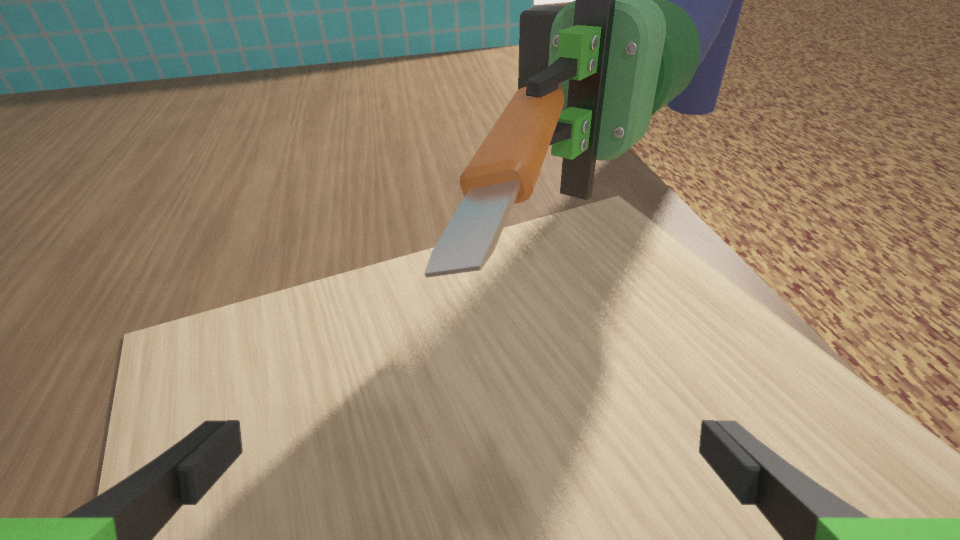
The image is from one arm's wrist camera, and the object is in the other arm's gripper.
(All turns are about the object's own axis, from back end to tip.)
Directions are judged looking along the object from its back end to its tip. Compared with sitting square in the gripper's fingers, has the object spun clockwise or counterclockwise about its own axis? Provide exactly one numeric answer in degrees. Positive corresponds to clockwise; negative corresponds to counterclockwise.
16.8
